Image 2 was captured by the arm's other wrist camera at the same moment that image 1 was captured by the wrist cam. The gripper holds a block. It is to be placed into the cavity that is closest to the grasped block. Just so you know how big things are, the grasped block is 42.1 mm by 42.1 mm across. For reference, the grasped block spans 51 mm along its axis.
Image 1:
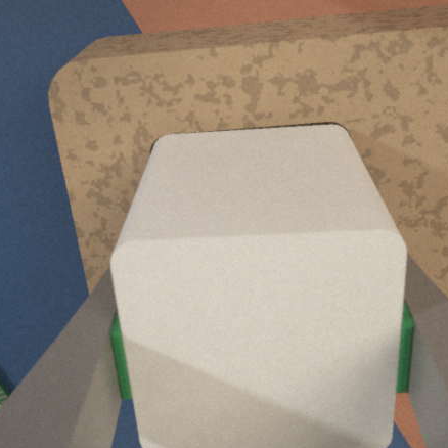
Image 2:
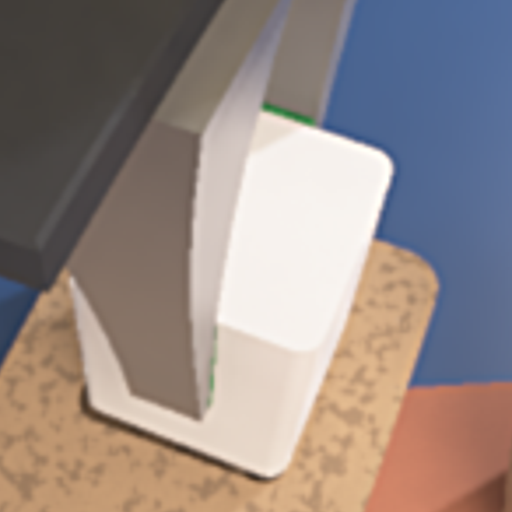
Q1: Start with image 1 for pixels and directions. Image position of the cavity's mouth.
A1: (253, 220)
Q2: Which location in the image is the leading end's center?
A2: (253, 219)
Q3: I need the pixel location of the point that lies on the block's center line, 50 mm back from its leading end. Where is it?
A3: (259, 354)
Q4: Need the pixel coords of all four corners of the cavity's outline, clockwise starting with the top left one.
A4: (146, 135), (351, 119), (349, 296), (170, 305)
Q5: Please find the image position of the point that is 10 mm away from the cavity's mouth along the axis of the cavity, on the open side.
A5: (254, 240)
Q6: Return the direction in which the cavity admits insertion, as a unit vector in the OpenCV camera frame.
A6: [0.06, -0.46, 0.88]
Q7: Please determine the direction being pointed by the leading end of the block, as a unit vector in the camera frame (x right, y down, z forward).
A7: [0.06, -0.46, 0.89]
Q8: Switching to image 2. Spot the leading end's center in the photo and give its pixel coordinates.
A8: (220, 355)
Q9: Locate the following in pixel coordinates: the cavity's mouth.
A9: (213, 358)
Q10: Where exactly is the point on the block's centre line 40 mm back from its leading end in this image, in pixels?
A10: (231, 243)
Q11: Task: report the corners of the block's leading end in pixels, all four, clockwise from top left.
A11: (166, 242), (350, 310), (280, 482), (82, 404)
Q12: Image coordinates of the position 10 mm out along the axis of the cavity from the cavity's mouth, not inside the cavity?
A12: (214, 334)
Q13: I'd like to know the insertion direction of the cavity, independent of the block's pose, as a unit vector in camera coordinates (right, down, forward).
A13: [0.00, 0.38, 0.93]
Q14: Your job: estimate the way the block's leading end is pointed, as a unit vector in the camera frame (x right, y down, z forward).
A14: [-0.01, 0.37, 0.93]
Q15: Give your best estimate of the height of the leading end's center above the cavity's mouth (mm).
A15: 3 mm
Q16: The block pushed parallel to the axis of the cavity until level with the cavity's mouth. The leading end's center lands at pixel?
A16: (220, 361)
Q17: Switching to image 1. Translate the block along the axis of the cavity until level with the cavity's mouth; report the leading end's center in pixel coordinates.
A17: (253, 214)
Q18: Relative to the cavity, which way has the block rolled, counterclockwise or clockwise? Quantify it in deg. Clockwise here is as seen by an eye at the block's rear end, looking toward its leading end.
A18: Clockwise, 1°
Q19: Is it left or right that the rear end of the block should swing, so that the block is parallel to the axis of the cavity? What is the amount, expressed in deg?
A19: 0°
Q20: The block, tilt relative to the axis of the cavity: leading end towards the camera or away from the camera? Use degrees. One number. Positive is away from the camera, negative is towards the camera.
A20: 0
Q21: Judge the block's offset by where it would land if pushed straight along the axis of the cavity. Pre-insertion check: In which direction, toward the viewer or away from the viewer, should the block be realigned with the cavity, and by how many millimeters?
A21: Away from the viewer, 2 mm
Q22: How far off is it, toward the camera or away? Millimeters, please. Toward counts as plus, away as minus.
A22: +2 mm
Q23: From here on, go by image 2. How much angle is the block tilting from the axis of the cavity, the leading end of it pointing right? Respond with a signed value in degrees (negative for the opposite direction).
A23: 0
